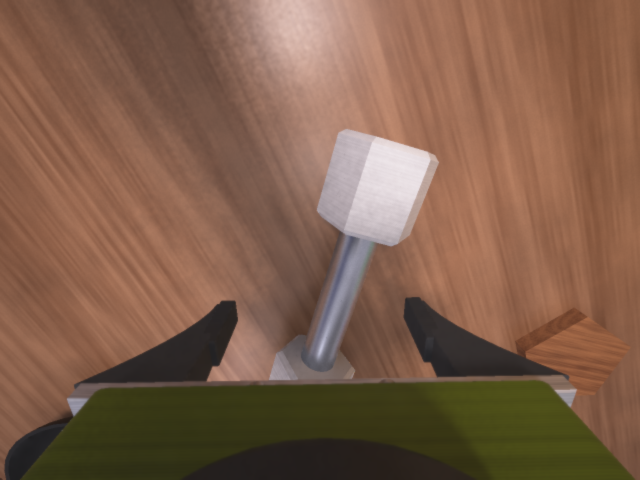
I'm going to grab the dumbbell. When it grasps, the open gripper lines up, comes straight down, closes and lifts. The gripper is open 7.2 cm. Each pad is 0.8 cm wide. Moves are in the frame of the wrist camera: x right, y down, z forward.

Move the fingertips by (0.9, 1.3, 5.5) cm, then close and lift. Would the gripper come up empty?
Yes.

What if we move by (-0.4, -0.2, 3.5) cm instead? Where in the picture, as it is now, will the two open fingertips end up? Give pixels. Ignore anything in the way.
(246, 292) and (378, 290)

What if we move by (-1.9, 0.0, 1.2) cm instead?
(203, 304) and (356, 302)

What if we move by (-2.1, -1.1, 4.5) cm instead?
(222, 273) and (346, 271)
